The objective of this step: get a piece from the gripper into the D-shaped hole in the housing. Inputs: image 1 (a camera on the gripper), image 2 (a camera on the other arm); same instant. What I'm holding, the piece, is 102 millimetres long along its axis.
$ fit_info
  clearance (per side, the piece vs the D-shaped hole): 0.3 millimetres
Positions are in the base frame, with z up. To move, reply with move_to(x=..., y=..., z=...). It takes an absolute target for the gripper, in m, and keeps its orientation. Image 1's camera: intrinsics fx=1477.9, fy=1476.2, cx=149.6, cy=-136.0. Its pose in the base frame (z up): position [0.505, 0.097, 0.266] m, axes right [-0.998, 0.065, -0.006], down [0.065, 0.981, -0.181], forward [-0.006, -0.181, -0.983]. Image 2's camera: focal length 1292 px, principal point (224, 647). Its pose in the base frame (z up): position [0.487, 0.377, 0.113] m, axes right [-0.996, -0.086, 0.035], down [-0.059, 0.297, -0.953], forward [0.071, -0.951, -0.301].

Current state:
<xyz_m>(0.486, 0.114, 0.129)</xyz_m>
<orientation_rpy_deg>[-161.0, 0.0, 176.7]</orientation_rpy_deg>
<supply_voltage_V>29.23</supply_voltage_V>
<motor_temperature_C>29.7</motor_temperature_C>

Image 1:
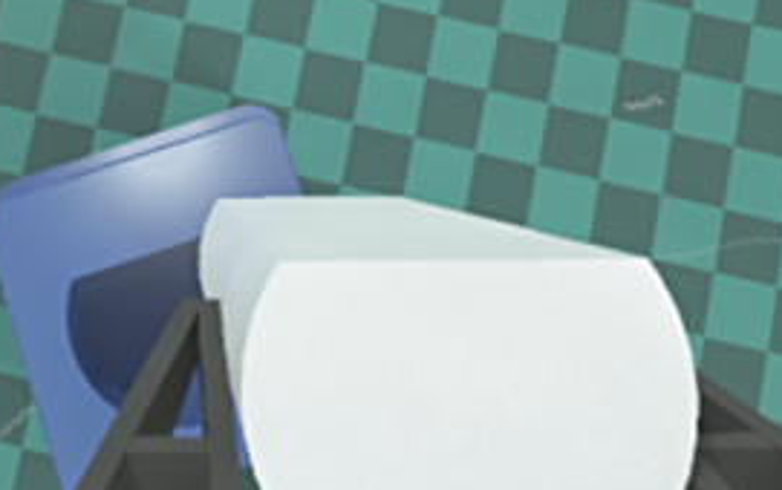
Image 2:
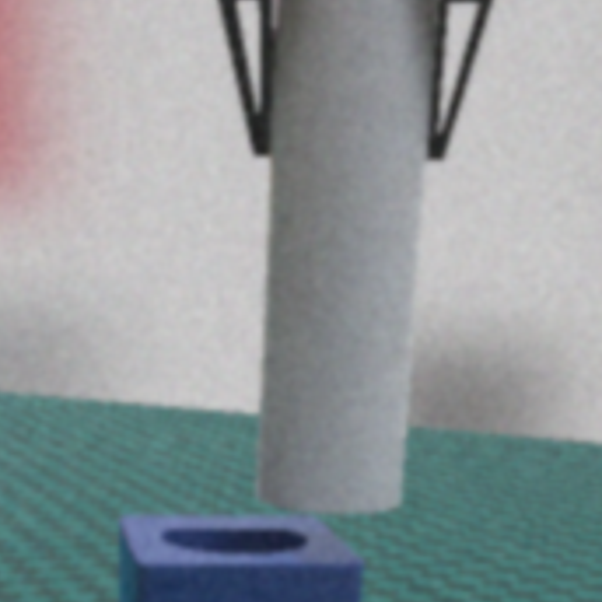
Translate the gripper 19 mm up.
move_to(x=0.486, y=0.114, z=0.148)
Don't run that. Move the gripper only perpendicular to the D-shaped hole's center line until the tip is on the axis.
move_to(x=0.504, y=0.120, z=0.129)
